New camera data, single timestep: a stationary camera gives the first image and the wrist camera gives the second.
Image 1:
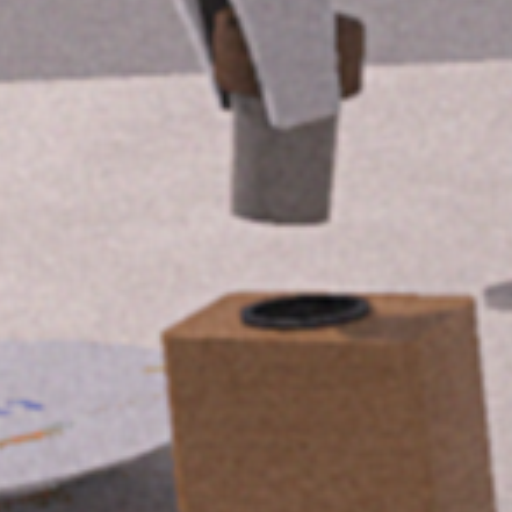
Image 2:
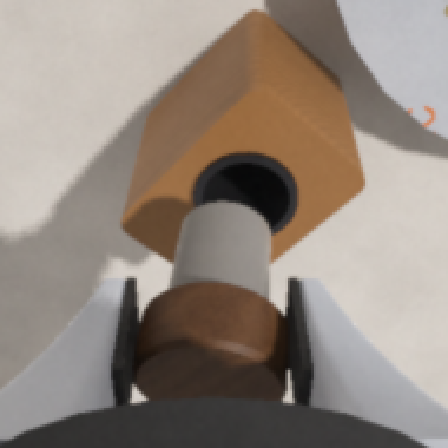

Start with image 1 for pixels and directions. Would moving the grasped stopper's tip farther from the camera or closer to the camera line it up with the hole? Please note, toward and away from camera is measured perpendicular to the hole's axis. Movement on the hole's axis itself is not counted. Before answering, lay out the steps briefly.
Image 1: tip at (280, 215), hole at (304, 307)
Image 2: tip at (225, 234), hole at (246, 200)
Let g be the gap along the axis, d the offset away from image 1's camera, and s the offset to the right in image 1
s ≈ -2.6 mm
In image 1 it looks 16.2 mm out along the axis: 0.97 g + 0.23 d = 16.2
In image 2 it looks -3.9 mm across the axis (right is positive): 0.95 d - 0.31 s = -3.9
Solving: g = 17.9 mm, d = -5.0 mm
Answer: Farther

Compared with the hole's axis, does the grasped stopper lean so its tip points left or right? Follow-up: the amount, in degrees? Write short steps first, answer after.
Tip at (280, 215)
10 mm back along its center line: (283, 159)
If it were straight, that would be at (274, 159)
The difference has a component of 8.9 px right
At about 5.73 px/mm, that's 8.9 / 5.73 = 1.6 mm
Its back end leans asin(1.6 / 10) = 9° that way, so its tip points left
Answer: 9° left
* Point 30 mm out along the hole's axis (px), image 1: (287, 140)
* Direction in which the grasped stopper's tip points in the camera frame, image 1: [-0.04, 1.00, 0.07]
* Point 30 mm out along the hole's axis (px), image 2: (245, 291)
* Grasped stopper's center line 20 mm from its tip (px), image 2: (216, 315)
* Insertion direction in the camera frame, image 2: [0.04, -0.71, 0.70]
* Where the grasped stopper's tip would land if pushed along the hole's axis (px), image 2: (228, 184)
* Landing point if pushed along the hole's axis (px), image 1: (290, 315)
